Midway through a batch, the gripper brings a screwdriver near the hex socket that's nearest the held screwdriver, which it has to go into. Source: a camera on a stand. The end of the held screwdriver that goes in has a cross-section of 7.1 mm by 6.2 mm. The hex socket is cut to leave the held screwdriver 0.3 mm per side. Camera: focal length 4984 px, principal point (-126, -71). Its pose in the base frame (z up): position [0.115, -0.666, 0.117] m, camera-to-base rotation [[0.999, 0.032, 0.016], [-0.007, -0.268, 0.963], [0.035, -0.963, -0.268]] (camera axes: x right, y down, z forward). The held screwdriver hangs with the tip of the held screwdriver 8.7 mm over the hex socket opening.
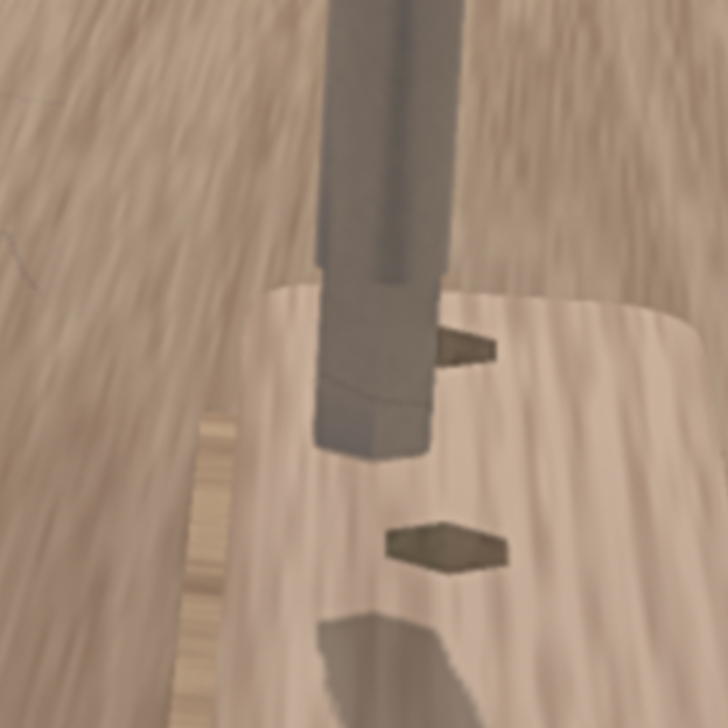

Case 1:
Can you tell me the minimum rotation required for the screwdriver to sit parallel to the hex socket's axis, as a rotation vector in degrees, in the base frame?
[1, 0, 0]
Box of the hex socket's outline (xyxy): [385, 522, 509, 574]
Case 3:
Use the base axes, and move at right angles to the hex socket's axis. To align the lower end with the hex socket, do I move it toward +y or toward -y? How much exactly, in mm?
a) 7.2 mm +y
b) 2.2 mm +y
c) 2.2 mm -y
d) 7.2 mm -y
a
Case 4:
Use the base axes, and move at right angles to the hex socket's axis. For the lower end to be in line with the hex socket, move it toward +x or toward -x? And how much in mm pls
5.5 mm +x
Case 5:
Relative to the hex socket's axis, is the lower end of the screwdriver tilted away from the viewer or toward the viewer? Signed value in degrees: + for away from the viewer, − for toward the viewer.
-1
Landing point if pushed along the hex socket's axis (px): (360, 597)
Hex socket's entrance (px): (446, 547)
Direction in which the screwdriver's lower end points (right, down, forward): [-0.03, 0.97, 0.24]
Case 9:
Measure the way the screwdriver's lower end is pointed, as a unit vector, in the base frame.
[0.00, -0.02, -1.00]
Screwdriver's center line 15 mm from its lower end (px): (386, 171)
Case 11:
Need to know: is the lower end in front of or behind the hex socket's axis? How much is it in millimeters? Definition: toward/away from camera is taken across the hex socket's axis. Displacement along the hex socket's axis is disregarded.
7.9 mm in front
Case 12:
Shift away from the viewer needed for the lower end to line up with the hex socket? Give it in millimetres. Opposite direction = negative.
7.9
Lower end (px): (370, 443)
